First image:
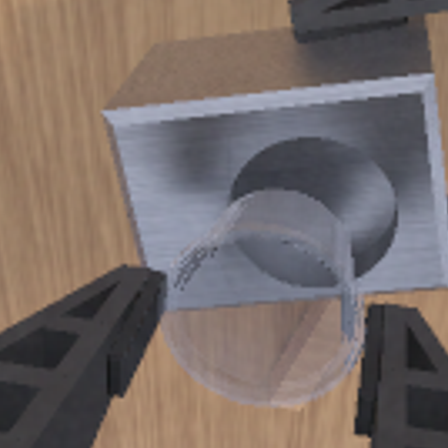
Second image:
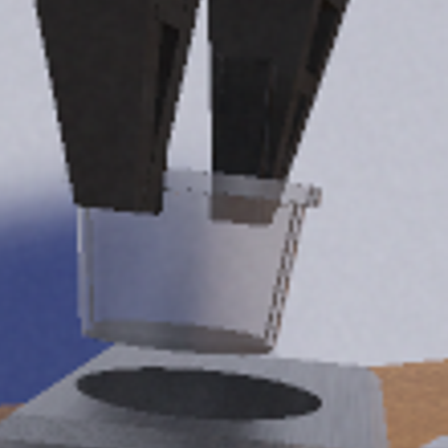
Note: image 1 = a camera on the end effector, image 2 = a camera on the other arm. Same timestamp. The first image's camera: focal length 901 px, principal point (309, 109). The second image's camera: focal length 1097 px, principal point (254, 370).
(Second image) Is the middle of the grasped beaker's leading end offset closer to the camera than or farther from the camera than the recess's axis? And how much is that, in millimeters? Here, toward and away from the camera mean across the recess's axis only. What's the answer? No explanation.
Farther, 5.7 mm

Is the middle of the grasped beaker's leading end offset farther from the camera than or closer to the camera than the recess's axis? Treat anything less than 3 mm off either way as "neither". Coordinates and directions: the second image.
Farther

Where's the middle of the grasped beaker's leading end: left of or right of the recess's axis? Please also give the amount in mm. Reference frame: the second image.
Left, 2.9 mm

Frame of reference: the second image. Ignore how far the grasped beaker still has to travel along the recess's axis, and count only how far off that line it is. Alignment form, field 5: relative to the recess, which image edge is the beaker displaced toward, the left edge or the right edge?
Left edge

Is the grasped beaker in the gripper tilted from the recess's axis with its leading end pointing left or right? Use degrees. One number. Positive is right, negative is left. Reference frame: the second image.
-1

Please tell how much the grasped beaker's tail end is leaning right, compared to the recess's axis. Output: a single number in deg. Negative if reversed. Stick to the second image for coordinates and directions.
+1

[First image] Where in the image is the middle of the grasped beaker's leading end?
(281, 252)

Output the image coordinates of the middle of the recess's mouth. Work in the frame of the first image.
(312, 215)

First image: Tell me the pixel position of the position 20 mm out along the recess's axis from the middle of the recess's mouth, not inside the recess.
(302, 283)

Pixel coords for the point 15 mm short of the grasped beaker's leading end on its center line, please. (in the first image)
(265, 306)

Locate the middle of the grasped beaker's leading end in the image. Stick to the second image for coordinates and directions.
(178, 340)

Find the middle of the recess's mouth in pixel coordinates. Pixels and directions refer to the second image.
(199, 391)

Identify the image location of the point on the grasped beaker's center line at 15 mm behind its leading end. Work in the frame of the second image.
(190, 210)

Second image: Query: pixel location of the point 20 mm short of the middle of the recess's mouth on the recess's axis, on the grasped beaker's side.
(214, 212)

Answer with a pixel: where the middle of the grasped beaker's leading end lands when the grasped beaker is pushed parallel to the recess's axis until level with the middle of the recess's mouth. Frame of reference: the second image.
(175, 379)

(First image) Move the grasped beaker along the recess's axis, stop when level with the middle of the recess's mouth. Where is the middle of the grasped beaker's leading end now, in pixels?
(284, 237)
